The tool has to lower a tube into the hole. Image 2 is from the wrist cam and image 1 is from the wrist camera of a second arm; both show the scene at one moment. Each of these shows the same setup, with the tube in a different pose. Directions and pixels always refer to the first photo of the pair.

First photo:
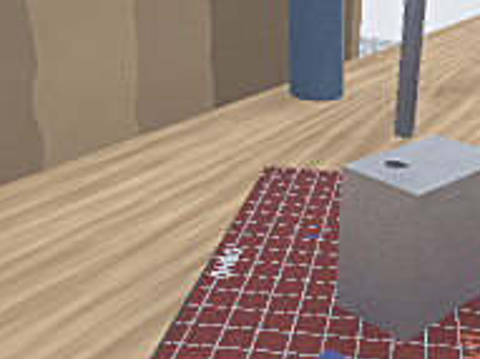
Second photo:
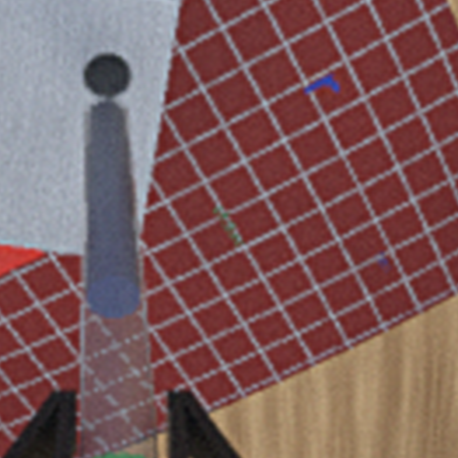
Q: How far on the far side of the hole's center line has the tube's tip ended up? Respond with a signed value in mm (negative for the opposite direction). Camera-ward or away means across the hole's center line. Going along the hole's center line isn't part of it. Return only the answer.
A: 3
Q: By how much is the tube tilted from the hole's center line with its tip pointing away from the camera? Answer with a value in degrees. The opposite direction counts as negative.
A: -4

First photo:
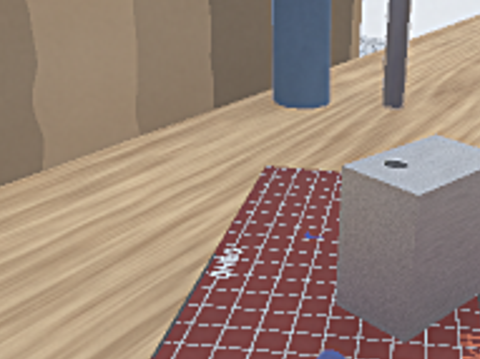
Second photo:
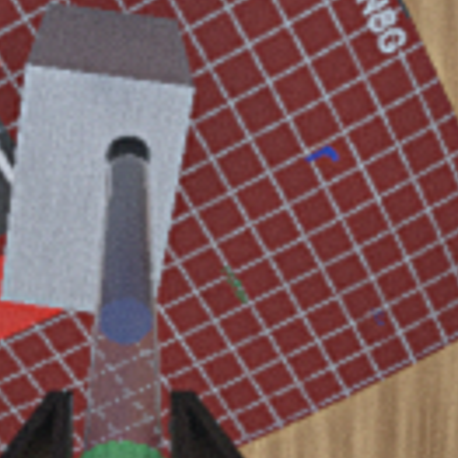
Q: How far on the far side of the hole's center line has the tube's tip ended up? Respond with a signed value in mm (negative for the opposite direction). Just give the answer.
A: -6
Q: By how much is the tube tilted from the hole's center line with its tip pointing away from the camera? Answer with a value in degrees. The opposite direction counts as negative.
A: 2

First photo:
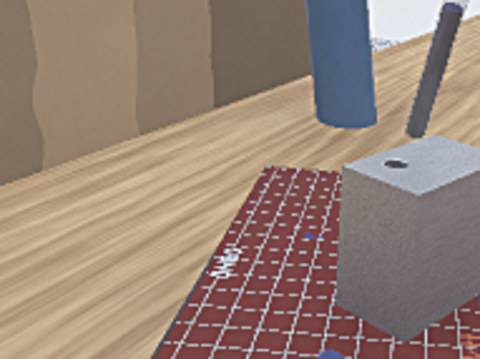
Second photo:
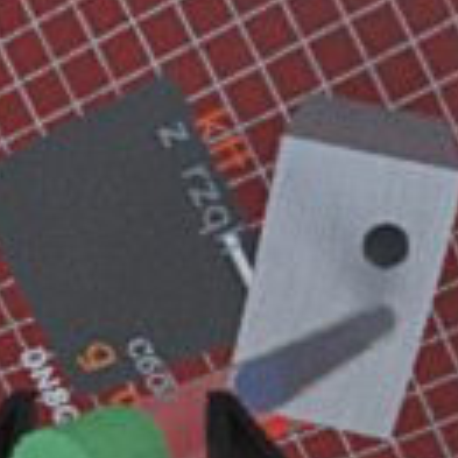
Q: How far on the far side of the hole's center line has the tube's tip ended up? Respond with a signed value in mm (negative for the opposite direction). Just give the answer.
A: 11
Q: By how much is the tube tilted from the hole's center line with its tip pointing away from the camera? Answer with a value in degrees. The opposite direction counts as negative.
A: 18

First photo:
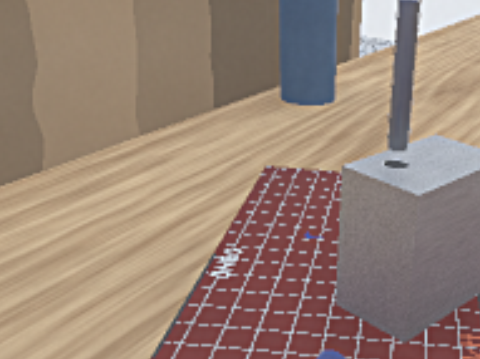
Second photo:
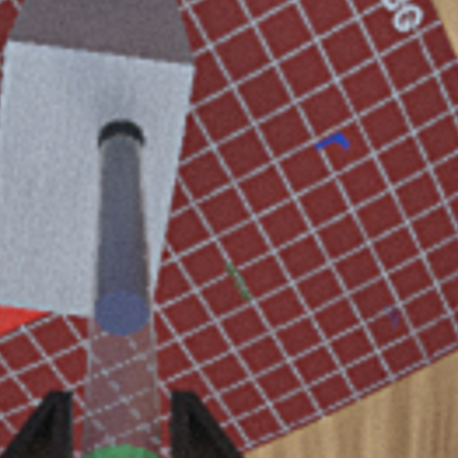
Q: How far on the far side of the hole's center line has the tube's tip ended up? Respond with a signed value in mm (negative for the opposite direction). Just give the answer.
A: 0
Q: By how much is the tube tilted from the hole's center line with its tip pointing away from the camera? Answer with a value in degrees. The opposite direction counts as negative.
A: 0

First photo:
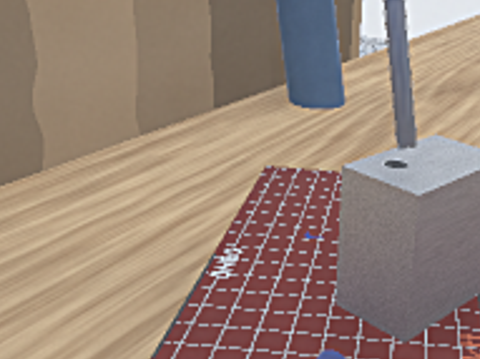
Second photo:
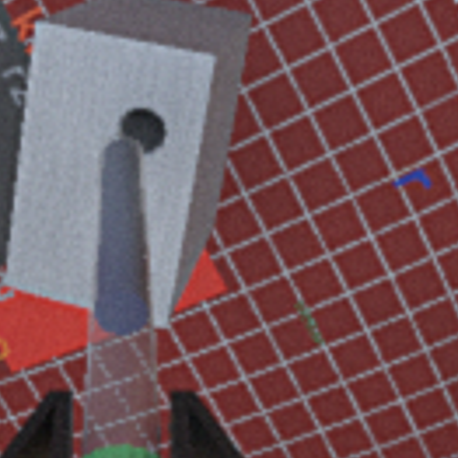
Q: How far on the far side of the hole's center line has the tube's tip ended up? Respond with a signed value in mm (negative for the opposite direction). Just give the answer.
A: 1
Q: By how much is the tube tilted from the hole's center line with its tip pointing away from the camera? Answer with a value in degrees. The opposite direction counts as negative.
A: -13
